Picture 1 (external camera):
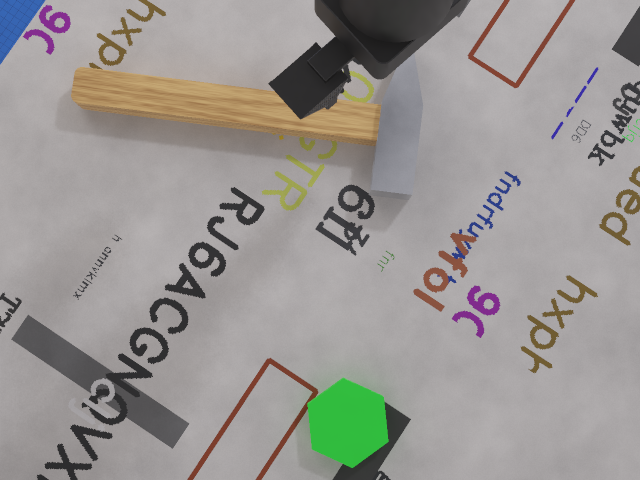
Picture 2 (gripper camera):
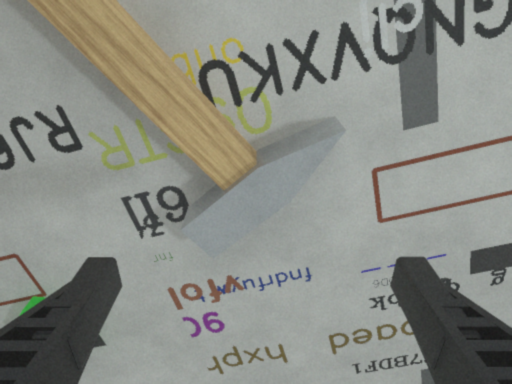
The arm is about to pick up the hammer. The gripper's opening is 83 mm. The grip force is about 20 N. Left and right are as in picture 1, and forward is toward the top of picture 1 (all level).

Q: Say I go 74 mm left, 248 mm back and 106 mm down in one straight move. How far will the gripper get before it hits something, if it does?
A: All the way
